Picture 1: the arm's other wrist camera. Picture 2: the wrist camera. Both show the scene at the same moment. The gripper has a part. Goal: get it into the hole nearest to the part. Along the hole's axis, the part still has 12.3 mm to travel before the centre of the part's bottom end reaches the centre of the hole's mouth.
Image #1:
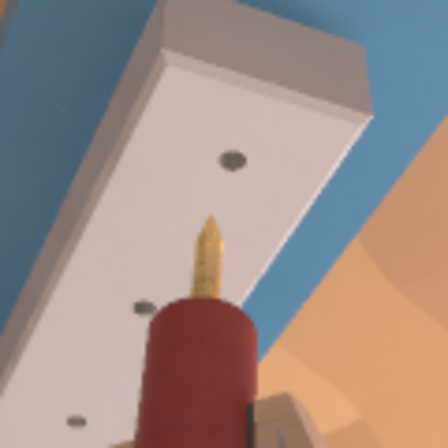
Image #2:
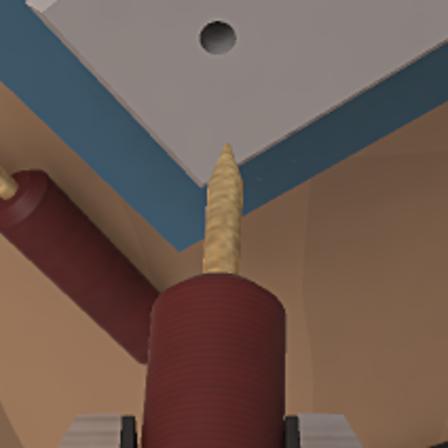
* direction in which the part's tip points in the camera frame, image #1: [0.06, -0.59, 0.80]
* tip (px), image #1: [211, 216]
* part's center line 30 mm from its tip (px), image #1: [198, 399]

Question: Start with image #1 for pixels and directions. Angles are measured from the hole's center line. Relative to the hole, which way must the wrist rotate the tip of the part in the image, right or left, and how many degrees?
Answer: Left, 2 degrees

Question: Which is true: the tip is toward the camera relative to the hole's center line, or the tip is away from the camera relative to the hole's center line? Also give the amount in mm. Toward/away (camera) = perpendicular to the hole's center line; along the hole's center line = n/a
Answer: toward, 2.5 mm

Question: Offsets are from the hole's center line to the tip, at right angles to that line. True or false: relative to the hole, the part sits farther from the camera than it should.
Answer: False
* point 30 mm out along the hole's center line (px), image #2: [219, 242]
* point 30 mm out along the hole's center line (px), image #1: [231, 343]
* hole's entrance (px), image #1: [232, 161]
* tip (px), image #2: [227, 144]
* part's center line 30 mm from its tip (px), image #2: [214, 404]

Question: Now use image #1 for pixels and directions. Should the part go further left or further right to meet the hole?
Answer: right

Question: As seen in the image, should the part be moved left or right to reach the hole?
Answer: Right
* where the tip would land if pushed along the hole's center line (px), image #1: [212, 147]
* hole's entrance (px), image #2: [217, 38]
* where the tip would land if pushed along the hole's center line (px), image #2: [226, 68]

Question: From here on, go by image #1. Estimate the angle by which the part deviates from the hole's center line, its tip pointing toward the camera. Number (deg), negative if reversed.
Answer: -8

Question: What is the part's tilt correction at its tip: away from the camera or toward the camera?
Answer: The tip needs 8° toward the camera.
